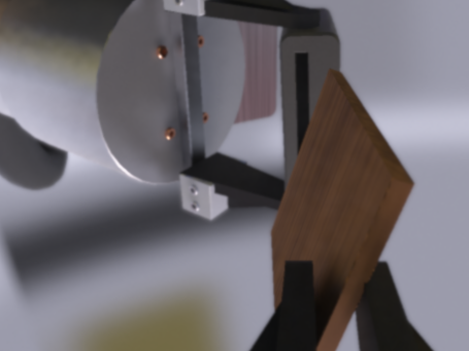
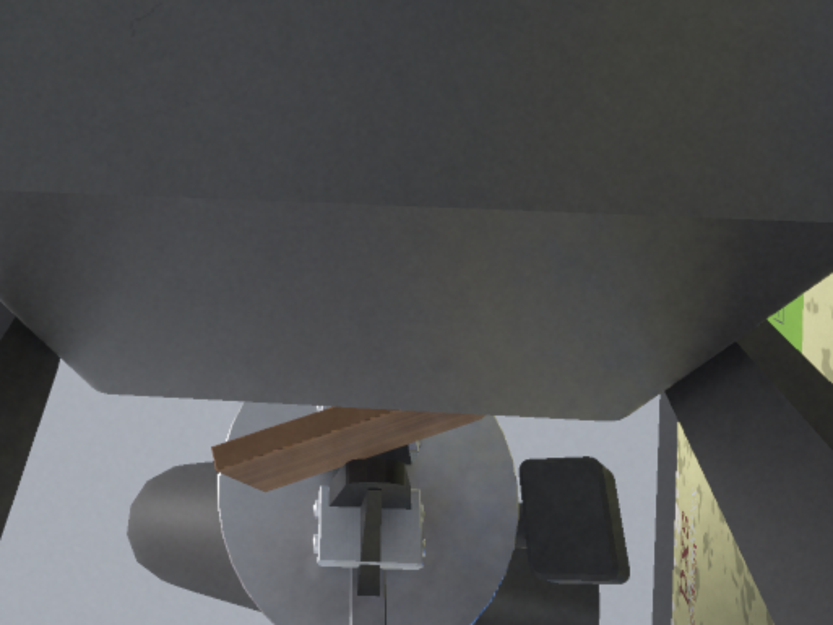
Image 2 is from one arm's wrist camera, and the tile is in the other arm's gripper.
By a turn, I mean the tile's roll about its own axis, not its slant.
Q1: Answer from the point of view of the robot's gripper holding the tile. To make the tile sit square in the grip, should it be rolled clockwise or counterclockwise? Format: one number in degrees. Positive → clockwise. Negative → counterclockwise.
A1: -19

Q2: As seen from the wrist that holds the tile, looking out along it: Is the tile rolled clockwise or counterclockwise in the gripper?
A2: clockwise

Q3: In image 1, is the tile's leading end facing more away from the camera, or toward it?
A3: away

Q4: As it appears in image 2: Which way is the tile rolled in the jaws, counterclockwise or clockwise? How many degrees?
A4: counterclockwise, 19°
